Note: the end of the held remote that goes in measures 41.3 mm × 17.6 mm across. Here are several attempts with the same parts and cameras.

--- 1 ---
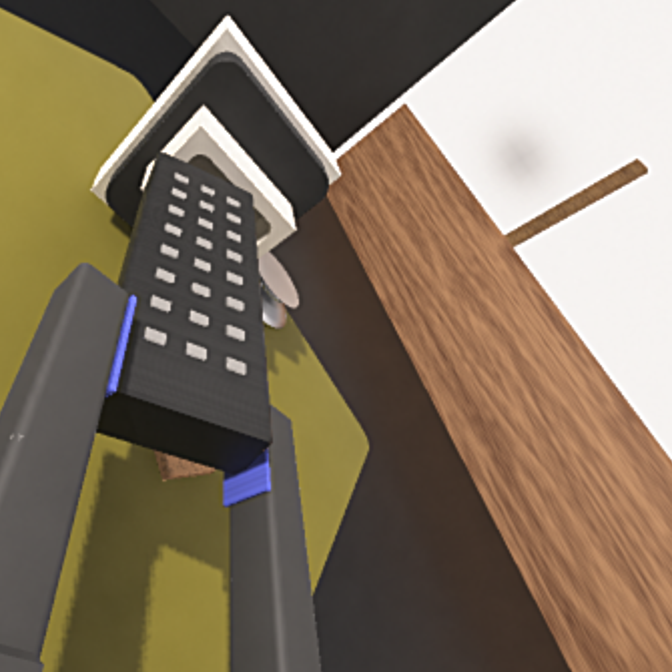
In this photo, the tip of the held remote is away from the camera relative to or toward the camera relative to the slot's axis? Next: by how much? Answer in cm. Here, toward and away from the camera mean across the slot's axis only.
toward, 0.84 cm
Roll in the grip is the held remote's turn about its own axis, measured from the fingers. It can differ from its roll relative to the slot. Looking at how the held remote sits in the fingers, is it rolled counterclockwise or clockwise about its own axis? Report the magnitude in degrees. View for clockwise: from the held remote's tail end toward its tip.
counterclockwise, 21 degrees
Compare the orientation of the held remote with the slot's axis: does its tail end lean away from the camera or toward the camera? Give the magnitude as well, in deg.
0 degrees
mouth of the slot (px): (219, 210)
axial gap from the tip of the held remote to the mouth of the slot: 0.27 cm

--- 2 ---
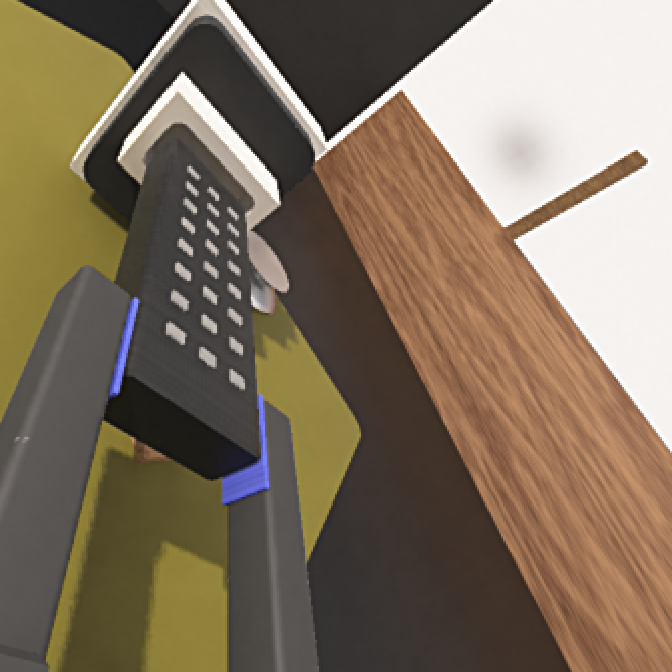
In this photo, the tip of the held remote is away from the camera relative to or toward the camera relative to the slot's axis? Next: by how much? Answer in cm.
away, 0.16 cm
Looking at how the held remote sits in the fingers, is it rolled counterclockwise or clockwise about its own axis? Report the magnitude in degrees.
0 degrees
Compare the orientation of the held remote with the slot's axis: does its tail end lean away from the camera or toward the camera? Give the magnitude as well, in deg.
0 degrees
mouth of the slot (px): (200, 183)
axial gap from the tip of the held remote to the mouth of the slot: 0.24 cm

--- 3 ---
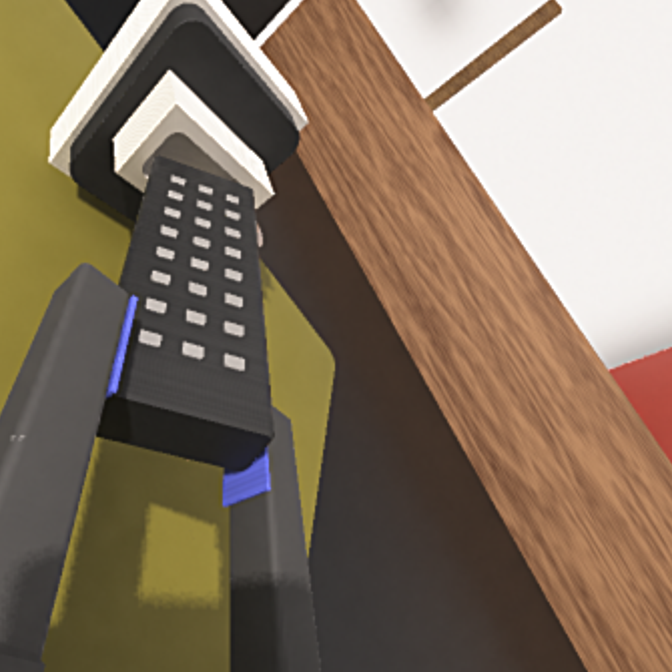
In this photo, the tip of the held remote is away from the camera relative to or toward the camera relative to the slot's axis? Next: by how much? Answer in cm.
toward, 0.06 cm
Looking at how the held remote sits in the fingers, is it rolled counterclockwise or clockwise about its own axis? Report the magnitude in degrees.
counterclockwise, 26 degrees
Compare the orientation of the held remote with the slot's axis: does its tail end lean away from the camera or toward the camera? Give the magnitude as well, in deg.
toward, 14 degrees
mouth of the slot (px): (198, 184)
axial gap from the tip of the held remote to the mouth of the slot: 0.58 cm

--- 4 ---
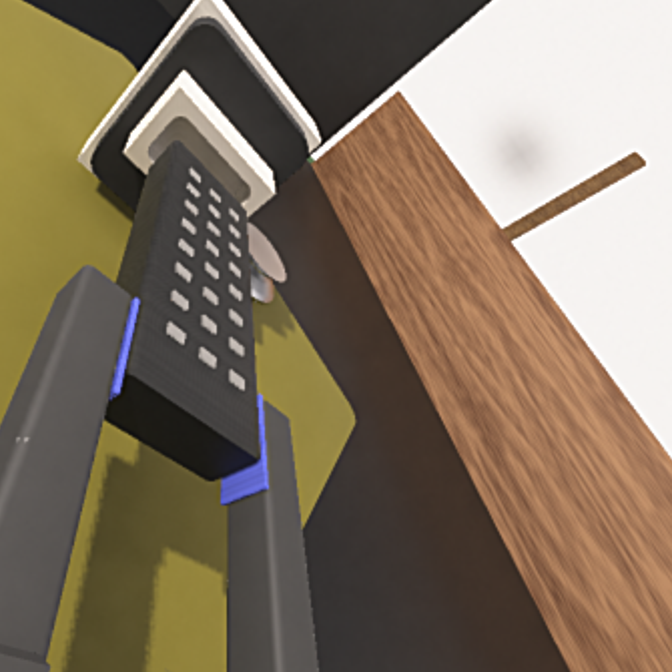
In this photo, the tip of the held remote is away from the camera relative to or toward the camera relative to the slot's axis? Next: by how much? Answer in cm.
0.00 cm
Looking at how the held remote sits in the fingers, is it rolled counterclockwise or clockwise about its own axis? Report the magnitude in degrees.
0 degrees
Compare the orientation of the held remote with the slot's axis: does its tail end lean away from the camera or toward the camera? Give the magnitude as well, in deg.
0 degrees
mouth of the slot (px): (200, 173)
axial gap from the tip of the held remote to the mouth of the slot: 1.75 cm

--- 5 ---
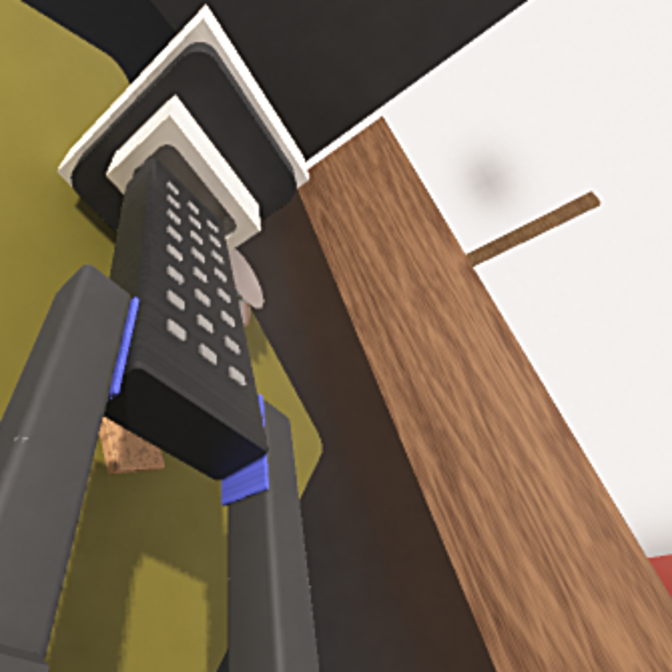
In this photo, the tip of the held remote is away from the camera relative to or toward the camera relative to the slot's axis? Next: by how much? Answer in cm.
away, 0.15 cm
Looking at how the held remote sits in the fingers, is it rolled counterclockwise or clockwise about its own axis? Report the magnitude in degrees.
0 degrees
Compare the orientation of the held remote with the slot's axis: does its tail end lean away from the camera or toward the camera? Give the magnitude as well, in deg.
toward, 4 degrees
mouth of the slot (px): (185, 203)
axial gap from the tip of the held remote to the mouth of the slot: 0.14 cm

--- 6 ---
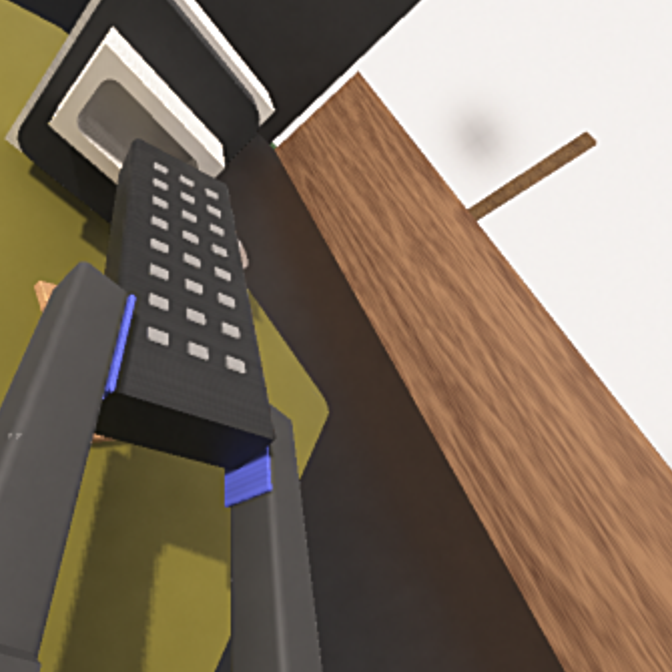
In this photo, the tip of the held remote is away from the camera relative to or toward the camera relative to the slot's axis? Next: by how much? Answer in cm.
away, 1.05 cm
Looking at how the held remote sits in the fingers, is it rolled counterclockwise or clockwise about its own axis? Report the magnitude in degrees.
counterclockwise, 16 degrees
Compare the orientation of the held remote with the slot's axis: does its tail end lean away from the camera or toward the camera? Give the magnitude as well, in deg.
away, 1 degree
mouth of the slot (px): (139, 147)
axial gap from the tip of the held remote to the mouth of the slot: 0.19 cm
